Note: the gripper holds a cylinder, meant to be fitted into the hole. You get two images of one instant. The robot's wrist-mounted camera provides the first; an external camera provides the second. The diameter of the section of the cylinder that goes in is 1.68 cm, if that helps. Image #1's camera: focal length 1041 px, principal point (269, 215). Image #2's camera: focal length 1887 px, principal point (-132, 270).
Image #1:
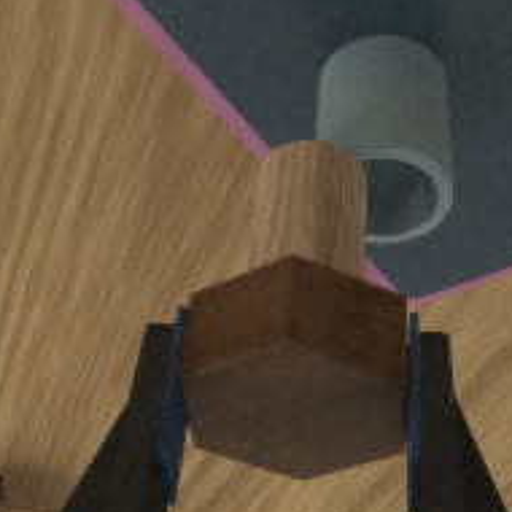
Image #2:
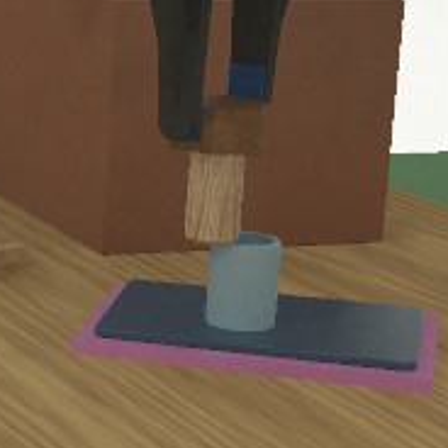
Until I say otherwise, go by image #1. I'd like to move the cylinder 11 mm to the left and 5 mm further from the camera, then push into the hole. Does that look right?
Not yet. That move goes the wrong way. Shift the cylinder 11 mm to the right and 5 mm further from the camera. Then slide it straight in.
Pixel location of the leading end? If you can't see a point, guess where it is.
(311, 174)
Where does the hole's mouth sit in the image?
(382, 198)
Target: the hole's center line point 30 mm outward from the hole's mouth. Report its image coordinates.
(381, 356)
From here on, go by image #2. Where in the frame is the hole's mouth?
(246, 238)
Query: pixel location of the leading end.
(211, 239)
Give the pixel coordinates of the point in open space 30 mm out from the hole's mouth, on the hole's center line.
(253, 144)
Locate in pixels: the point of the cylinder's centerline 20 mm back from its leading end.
(216, 177)
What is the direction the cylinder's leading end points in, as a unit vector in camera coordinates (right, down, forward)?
[-0.03, 0.97, 0.25]
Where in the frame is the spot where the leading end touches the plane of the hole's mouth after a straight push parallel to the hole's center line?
(211, 240)
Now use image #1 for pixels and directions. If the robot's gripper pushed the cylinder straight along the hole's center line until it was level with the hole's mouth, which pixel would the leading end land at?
(311, 173)
